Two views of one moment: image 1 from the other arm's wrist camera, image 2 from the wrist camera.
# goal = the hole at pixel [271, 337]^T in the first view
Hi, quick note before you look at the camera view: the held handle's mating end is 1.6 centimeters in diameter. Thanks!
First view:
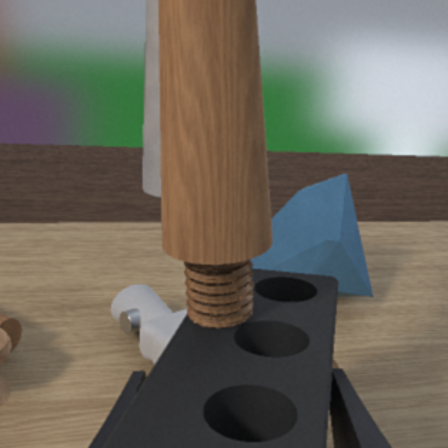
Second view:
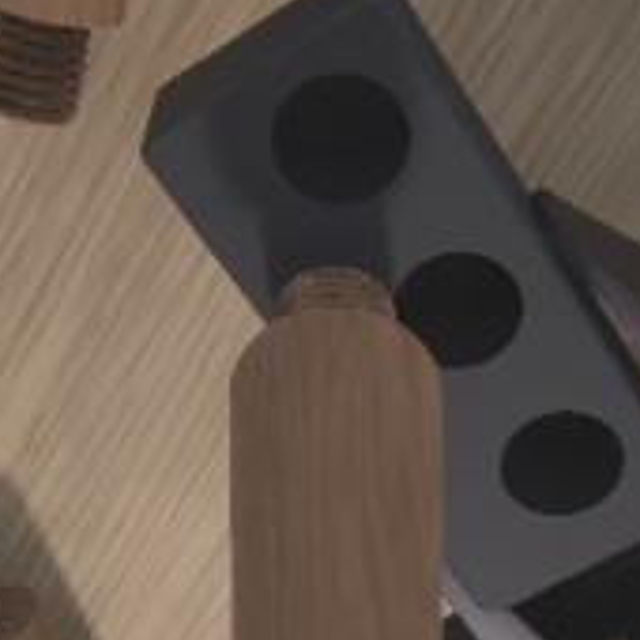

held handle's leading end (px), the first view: (220, 312)
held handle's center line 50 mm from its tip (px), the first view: (211, 98)
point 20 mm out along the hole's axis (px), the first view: (276, 252)
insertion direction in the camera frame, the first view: [-0.02, 0.95, 0.32]
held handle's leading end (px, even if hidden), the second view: (334, 317)
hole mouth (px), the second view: (457, 311)
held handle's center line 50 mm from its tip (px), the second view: (336, 577)
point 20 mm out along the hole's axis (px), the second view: (471, 389)
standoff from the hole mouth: 0.7 mm
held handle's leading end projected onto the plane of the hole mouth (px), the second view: (334, 315)
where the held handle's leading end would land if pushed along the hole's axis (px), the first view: (220, 315)

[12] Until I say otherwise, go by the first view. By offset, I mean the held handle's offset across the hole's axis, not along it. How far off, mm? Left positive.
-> 11.9 mm

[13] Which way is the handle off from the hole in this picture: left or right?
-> left

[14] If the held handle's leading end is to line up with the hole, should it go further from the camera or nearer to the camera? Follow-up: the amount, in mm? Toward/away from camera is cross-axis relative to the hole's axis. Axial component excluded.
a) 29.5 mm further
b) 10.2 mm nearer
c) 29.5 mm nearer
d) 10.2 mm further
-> b

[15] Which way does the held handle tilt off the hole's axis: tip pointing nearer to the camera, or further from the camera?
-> further

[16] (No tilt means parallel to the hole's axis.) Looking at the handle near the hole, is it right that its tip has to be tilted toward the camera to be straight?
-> Yes
